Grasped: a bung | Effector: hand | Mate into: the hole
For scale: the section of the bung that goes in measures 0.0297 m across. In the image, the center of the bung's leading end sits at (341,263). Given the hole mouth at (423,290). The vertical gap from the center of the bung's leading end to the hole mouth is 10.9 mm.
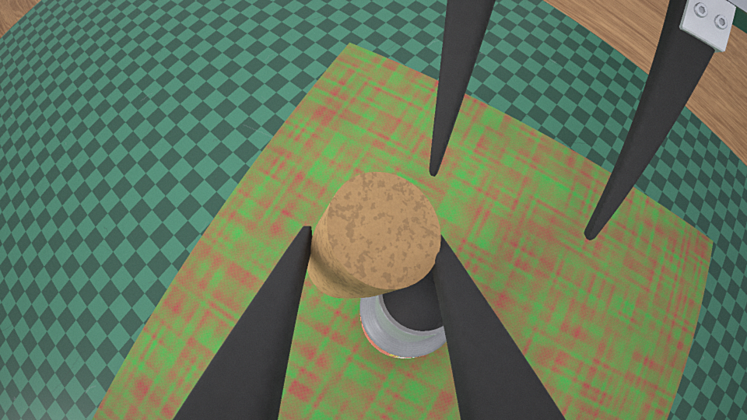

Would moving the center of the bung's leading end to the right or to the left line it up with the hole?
right
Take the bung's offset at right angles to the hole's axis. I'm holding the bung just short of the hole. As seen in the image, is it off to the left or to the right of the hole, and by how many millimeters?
To the left, 29.5 mm
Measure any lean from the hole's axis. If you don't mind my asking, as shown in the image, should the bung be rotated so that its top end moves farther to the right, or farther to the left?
Its top end should move 20° farther to the left.
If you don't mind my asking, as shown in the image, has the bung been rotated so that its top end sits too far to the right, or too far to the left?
Its top end sits 20° too far to the right.
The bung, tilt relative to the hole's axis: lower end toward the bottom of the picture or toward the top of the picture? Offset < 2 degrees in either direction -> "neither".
neither
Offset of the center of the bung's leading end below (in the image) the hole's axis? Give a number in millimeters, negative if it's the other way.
-7.6
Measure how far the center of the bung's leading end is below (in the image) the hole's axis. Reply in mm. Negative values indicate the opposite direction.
-7.6
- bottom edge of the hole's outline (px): (424,331)
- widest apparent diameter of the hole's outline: 81 px
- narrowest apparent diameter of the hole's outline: 79 px
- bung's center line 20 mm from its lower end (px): (359,249)
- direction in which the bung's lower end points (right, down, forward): [-0.34, 0.32, 0.88]
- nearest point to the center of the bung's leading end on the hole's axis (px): (427,284)
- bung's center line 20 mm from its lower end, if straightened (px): (337,247)
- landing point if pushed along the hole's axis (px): (342,270)
